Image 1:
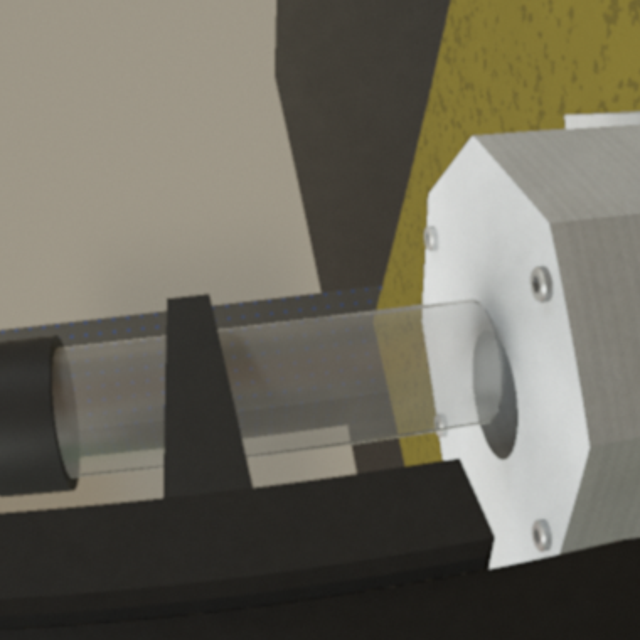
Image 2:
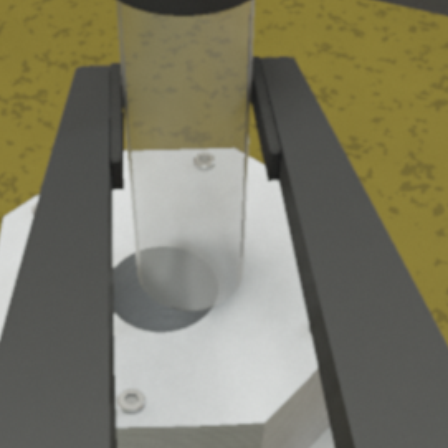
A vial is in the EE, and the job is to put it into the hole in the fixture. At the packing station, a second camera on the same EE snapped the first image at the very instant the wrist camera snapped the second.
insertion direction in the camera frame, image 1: [0.99, -0.12, 0.05]
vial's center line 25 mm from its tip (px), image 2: (188, 193)
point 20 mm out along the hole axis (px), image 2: (158, 227)
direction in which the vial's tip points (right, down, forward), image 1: [0.99, -0.12, 0.05]
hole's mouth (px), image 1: (493, 395)
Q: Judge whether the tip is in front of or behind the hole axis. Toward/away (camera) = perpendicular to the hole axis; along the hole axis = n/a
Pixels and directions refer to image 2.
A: behind
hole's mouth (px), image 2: (161, 287)
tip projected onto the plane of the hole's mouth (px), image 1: (492, 359)
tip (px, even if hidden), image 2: (190, 272)
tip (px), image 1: (483, 360)
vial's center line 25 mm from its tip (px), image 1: (351, 379)
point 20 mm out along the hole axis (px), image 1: (390, 410)
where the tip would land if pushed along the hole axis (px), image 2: (190, 277)
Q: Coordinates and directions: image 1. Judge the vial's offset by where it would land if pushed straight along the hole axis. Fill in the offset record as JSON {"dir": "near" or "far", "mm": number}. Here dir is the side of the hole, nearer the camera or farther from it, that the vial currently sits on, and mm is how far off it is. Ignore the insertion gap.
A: {"dir": "near", "mm": 2}
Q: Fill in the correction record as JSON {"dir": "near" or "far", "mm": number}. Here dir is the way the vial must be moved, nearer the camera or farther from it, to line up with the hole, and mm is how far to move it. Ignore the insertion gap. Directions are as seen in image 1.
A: {"dir": "far", "mm": 2}
